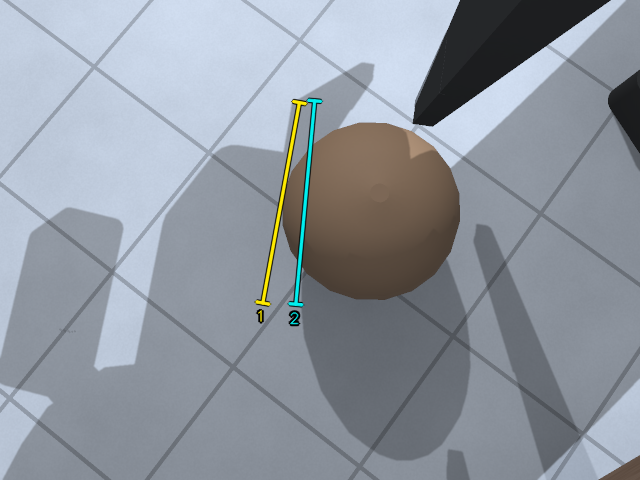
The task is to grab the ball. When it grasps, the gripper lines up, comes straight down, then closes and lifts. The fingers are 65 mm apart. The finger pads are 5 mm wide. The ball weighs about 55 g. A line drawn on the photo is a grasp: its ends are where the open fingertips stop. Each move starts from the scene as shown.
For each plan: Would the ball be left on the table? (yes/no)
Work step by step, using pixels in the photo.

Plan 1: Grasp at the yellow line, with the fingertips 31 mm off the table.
Open fingertips: [262, 302] and [299, 102]
Way in: clear.
The fingers overlap it by 7 mm from their tips.
They meet a corner or a slope.
That's too steep for friction to hold.
Answer: yes

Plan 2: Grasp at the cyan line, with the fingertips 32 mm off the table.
Open fingertips: [295, 304] and [314, 100]
Way in: clear.
The fingers overlap it by 16 mm from their tips.
They meet a corner or a slope.
That's too steep for friction to hold.
Answer: yes
